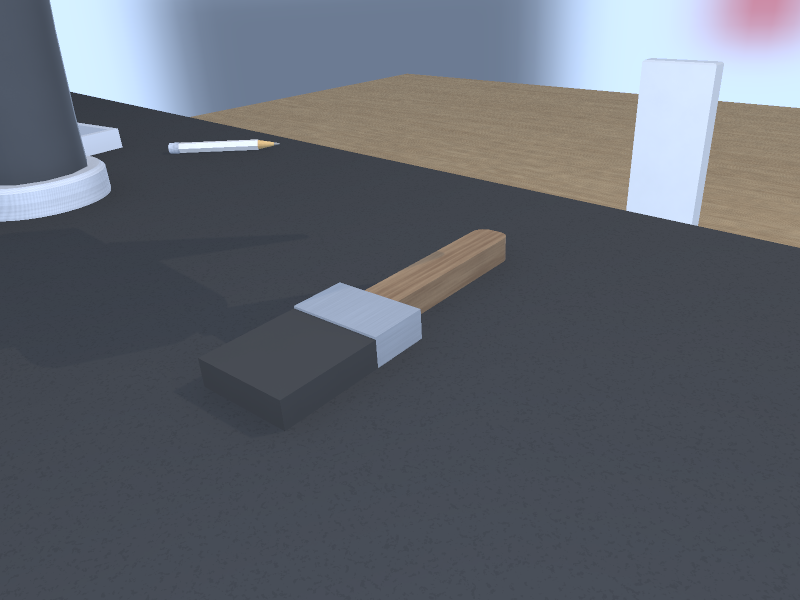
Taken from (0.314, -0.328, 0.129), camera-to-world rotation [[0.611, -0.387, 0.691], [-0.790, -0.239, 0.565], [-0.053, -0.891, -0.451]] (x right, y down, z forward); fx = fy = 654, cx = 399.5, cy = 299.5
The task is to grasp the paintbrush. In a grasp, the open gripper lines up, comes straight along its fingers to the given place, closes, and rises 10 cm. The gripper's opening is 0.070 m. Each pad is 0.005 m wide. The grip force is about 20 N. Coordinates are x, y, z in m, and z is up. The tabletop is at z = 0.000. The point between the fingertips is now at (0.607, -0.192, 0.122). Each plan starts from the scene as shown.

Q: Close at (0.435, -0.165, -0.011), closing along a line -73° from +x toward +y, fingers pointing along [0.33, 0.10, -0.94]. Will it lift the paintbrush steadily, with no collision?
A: No

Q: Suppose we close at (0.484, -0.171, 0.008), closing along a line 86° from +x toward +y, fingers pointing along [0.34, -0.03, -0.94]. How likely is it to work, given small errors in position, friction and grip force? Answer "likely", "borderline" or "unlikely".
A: likely

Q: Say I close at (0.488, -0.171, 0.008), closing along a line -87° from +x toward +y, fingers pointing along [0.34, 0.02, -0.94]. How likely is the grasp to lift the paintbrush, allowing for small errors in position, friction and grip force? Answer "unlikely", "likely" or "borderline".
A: likely

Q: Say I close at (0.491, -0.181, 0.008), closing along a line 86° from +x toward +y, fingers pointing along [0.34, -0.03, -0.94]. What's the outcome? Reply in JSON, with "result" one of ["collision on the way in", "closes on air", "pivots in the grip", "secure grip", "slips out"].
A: {"result": "secure grip"}

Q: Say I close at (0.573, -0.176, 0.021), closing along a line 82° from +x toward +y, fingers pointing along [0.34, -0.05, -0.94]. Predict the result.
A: The fingers miss it, and close on air.

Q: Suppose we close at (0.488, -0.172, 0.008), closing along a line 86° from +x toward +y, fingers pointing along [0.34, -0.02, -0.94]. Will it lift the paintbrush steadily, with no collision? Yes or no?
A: Yes
